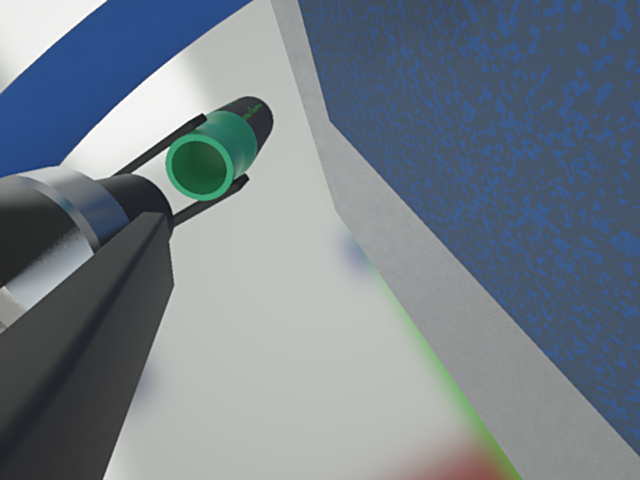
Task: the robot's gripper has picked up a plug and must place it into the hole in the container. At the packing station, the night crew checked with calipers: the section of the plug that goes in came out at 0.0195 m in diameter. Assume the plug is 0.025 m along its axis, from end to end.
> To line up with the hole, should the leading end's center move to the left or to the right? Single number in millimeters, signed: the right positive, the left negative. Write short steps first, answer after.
Leading end at (139, 213), hole at (199, 168)
Gap along the axis ≈ 60.5 mm
Pushed straight in, it lands at (207, 154)
Its miss has a component of 9.7 px to the right
Scale that way ≈ 2.75 px/mm
Offset = 9.7 / 2.75 = 3.5 mm
So: -3.5
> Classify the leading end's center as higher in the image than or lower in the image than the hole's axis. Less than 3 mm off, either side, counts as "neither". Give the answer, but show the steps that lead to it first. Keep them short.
Leading end at (139, 213), hole at (199, 168)
Gap along the axis ≈ 60.5 mm
Pushed straight in, it lands at (207, 154)
Its miss has a component of 14.3 px toward the top of the picture
Scale that way ≈ 2.74 px/mm
Offset = 14.3 / 2.74 = 5.2 mm
So: Higher
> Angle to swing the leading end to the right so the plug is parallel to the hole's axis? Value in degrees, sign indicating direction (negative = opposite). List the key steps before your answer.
Leading end at (139, 213)
20 mm back along its center line: (60, 247)
If it were straight, that would be at (93, 253)
The difference has a component of 34.7 px to the left
At about 5.68 px/mm, that's 34.7 / 5.68 = 6.1 mm
Its tail end leans asin(6.1 / 20) = 18° that way, so its leading end points to the right
So: -18
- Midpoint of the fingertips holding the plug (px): (78, 245)
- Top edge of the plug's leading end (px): (132, 173)
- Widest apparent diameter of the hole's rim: 58 px
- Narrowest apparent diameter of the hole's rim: 51 px
